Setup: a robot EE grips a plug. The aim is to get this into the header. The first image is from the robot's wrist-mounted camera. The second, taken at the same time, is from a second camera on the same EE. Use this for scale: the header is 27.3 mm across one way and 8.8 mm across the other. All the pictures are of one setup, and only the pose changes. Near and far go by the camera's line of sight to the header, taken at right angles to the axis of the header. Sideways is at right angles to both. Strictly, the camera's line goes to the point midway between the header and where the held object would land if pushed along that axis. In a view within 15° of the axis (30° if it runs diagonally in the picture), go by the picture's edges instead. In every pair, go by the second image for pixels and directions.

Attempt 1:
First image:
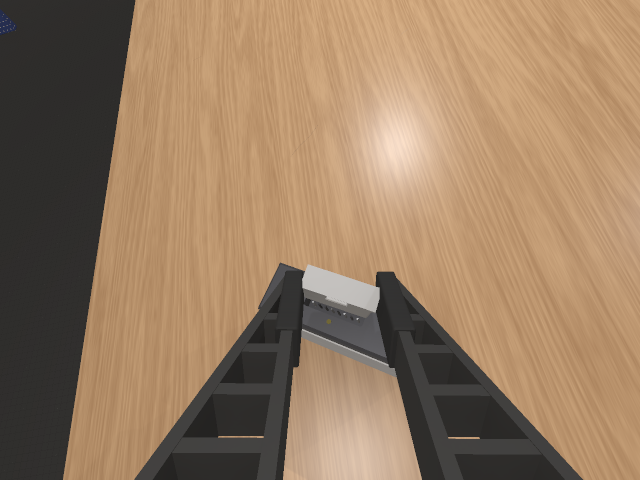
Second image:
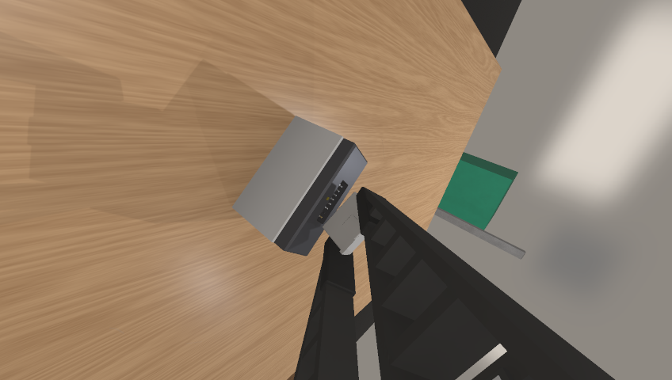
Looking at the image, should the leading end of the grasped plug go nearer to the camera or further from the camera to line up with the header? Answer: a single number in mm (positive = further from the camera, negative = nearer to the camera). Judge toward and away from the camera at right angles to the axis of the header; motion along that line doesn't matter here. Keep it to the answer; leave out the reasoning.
-2.2
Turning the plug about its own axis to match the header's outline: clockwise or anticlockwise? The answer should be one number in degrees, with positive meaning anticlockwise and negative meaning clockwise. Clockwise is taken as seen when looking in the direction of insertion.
-4.3
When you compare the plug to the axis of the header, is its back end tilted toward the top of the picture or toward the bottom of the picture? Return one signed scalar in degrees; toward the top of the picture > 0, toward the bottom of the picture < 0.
-13.2
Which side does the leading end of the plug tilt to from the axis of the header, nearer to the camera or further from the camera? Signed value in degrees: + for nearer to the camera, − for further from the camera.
-1.2
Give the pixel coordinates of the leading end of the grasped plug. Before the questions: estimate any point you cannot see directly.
(341, 210)
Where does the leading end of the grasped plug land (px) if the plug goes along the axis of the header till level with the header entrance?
(332, 205)
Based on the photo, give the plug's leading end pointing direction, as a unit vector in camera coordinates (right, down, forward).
[-0.60, -0.61, 0.52]

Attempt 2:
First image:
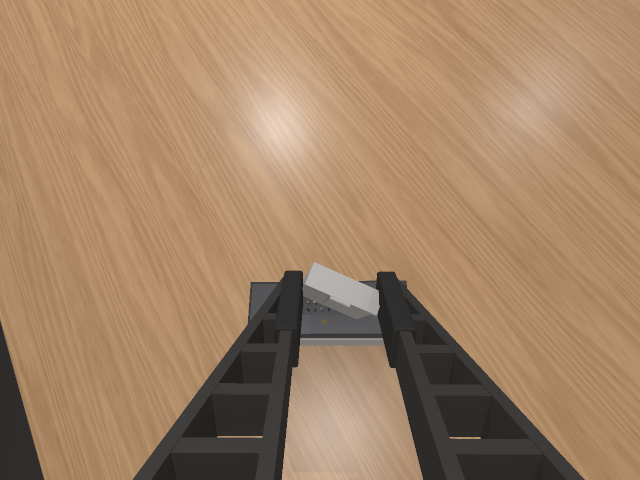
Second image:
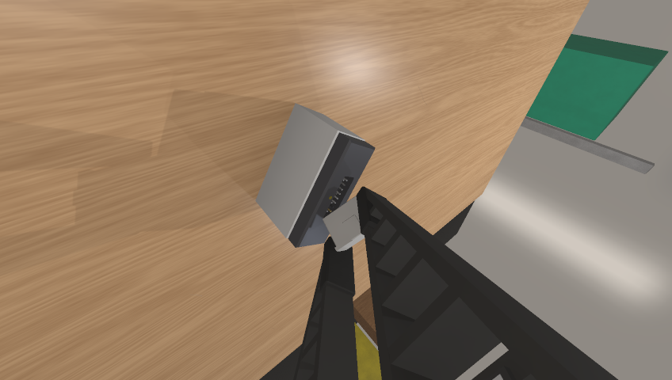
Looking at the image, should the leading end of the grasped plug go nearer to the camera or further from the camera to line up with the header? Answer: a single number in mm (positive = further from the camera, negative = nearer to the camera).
-3.1
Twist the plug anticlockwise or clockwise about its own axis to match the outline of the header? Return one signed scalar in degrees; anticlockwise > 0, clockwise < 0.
+20.4
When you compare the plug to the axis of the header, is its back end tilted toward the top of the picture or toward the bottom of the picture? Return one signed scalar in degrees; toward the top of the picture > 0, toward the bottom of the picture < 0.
-17.4
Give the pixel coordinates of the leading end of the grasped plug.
(344, 207)
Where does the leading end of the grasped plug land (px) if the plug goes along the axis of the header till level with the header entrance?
(338, 202)
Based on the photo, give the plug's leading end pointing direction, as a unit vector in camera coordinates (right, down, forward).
[-0.45, -0.77, 0.44]
